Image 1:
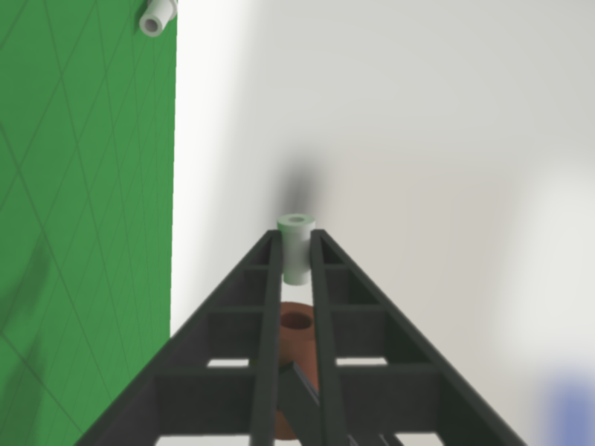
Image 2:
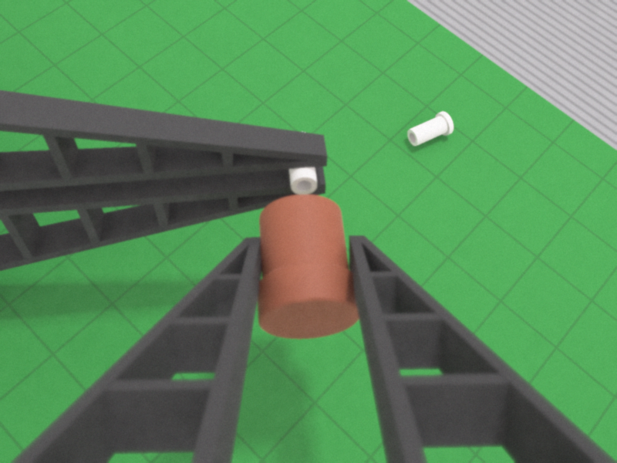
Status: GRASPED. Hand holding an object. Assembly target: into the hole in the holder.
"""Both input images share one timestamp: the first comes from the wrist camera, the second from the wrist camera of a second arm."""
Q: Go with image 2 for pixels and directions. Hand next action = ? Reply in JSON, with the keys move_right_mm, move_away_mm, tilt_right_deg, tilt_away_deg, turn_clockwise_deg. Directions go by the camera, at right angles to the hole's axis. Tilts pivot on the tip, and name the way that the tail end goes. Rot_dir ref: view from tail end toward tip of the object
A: {"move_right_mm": -1.9, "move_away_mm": -0.9, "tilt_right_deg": 1, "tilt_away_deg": -8, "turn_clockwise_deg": 0}
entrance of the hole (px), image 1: (294, 319)
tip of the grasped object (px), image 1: (296, 280)
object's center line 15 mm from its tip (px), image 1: (296, 229)
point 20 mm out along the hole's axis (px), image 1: (303, 253)
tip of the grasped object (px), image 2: (304, 186)
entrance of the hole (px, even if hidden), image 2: (300, 217)
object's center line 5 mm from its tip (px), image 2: (302, 173)
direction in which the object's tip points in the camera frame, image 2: [0.10, 0.78, -0.62]
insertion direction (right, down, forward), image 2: [0.09, 0.86, -0.51]
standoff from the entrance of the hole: 11 mm
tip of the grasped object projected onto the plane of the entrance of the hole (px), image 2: (307, 218)
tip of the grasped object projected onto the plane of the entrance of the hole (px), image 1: (291, 316)
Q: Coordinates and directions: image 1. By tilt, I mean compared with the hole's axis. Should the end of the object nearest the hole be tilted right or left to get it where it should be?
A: left
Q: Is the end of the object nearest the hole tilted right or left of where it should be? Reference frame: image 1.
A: right
